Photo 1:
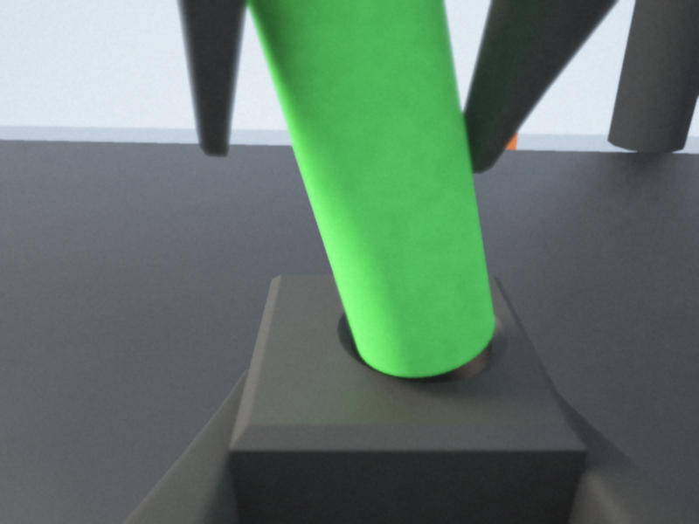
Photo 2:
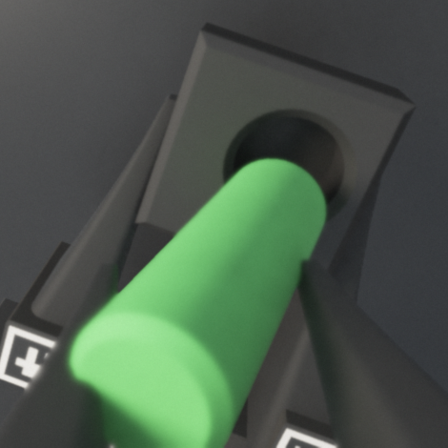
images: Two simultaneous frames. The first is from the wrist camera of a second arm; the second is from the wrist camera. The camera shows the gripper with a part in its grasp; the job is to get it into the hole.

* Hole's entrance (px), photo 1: (421, 329)
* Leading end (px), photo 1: (426, 337)
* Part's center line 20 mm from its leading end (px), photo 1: (396, 213)
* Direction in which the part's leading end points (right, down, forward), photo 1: [0.25, 0.83, 0.50]
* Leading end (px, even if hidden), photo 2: (276, 203)
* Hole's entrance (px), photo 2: (288, 173)
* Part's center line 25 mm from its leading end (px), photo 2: (239, 258)
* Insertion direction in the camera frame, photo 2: [0.15, -0.32, 0.93]
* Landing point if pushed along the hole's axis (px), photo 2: (276, 199)
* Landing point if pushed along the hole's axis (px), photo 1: (425, 352)

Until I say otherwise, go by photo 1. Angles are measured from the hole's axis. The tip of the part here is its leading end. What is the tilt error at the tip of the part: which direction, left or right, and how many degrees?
Right, 14°

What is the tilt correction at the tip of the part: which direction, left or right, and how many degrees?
Left, 14°

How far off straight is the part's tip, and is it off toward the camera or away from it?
6°, away from the camera

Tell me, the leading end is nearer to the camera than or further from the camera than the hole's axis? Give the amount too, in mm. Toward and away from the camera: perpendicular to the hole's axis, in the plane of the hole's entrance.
5.9 mm nearer

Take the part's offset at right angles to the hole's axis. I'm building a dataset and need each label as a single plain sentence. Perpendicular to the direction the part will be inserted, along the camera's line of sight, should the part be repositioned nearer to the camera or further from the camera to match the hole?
It should be repositioned further from the camera.
